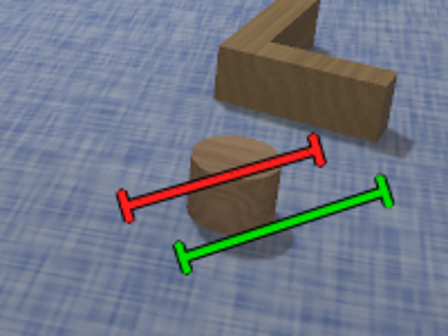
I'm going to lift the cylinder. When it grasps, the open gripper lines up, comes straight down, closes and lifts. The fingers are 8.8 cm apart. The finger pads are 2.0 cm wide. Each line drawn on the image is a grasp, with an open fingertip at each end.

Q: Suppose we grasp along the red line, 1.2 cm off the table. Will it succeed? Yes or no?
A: Yes
